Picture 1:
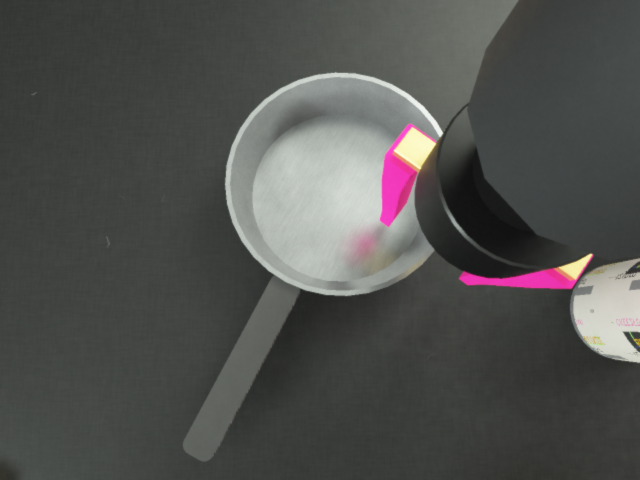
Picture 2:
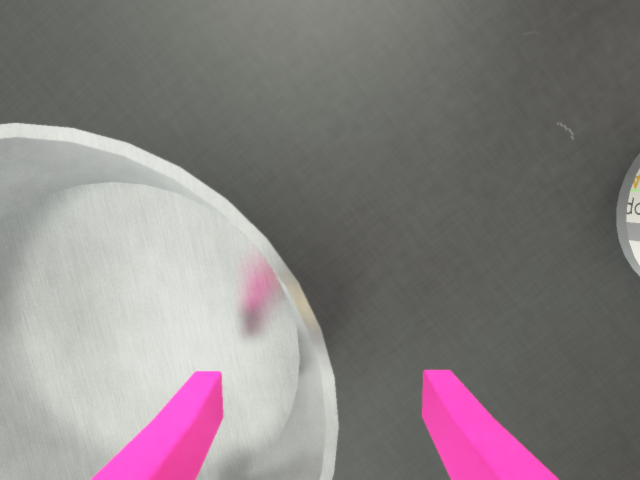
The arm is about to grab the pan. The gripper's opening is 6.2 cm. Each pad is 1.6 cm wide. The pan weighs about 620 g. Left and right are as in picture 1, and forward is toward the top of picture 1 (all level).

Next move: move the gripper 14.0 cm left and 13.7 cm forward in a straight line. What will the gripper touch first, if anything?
The pan
